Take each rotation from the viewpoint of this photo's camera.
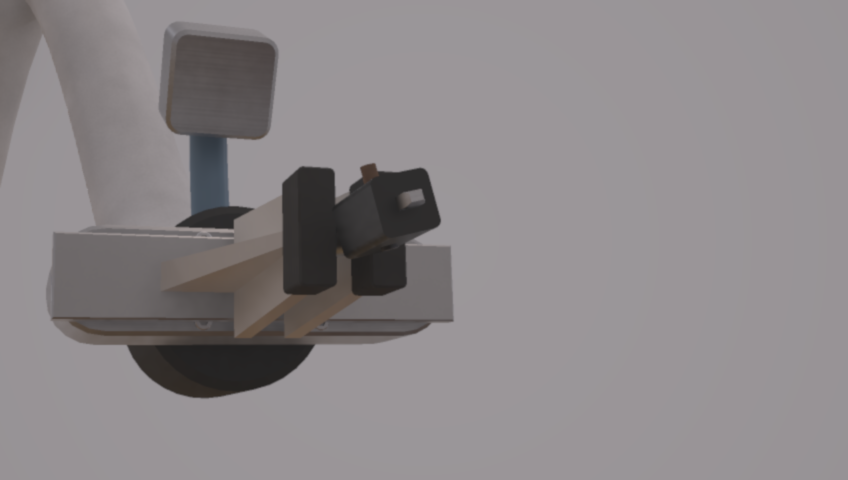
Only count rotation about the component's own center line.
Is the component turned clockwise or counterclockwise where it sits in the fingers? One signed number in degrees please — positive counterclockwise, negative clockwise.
14

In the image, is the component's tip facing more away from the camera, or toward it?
Toward

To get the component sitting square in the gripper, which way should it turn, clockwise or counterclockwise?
Clockwise
